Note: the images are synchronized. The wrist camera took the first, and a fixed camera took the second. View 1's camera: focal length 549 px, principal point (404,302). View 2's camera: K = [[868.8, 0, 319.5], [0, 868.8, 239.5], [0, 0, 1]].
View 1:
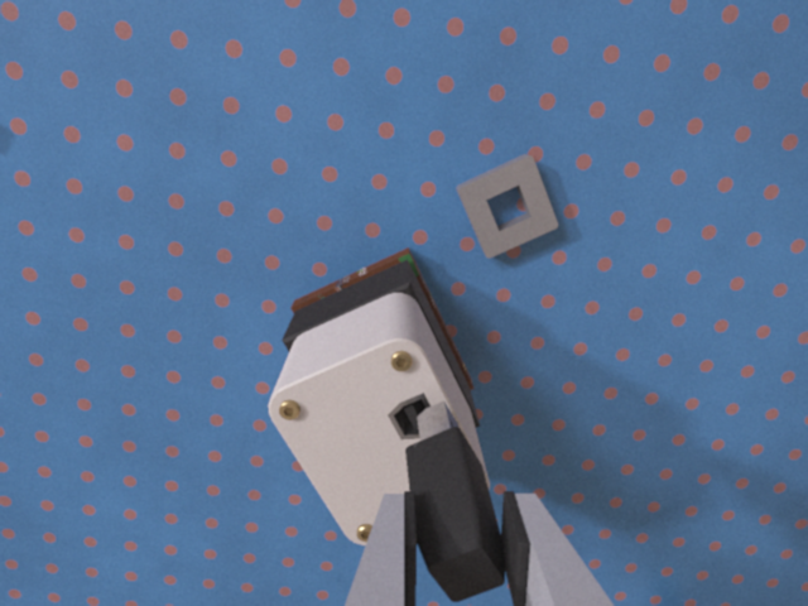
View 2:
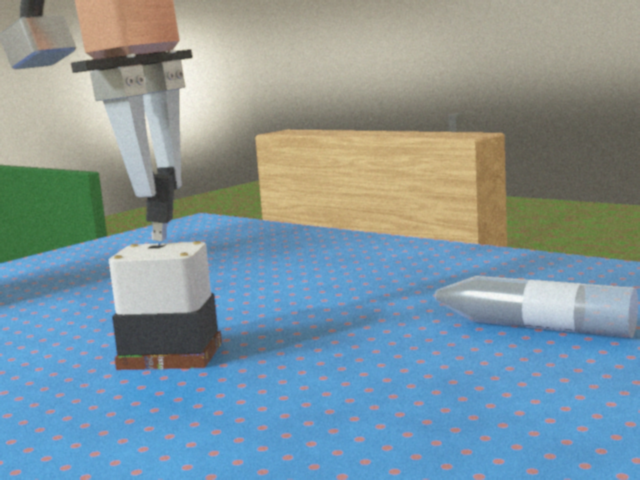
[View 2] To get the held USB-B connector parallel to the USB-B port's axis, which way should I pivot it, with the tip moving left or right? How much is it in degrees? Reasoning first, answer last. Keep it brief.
Tip at (158,239)
30 mm back along its center line: (160,191)
If it were straight, that would be at (153,190)
The difference has a component of 7.5 px right
At about 1.69 px/mm, that's 7.5 / 1.69 = 4.4 mm
Its back end leans asin(4.4 / 30) = 8° that way, so its tip points left
Answer: 8° right
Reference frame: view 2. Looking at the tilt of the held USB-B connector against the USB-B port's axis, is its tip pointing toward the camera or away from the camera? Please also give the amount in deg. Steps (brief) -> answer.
If it were straight, the held USB-B connector would be seen about 78° from end-on
It's seen about 74° from end-on
Its back end leans 78 - 74 = 4° toward the camera, so its tip points away from the camera
Answer: 4° away
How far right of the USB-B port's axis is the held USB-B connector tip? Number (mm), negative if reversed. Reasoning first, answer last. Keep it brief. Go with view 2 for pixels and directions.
Tip at (158,239), USB-B port at (156,247)
Gap along the axis ≈ 3.4 mm
Pushed straight in, it lands at (159,244)
Its miss has a component of 3.2 px right
Scale that way ≈ 1.67 px/mm
Offset = 3.2 / 1.67 = 1.9 mm
Answer: +1.9
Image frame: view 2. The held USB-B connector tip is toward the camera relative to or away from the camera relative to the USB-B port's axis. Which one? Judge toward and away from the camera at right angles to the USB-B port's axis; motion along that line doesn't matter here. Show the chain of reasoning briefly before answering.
View 2: tip at (158,239), USB-B port at (156,247)
View 1: tip at (436,418), USB-B port at (413,419)
Let g be the gap along the axis, d the offset away from view 2's camera, and s the offset to the right in view 2
s ≈ 1.9 mm
In view 2 it looks 4.4 mm out along the axis: 0.98 g + 0.21 d = 4.4
In view 1 it looks 5.2 mm across the axis (right is positive): 0.76 d + 0.65 s = 5.2
Solving: g = 3.4 mm, d = 5.2 mm
Answer: Away
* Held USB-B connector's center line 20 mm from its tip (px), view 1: (449,486)
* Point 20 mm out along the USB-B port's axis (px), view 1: (417,472)
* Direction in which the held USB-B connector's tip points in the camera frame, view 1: [-0.07, -0.48, 0.88]
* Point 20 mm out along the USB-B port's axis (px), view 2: (152,214)
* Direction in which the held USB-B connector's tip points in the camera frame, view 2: [-0.09, 0.96, 0.26]
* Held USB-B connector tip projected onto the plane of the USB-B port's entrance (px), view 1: (435,410)
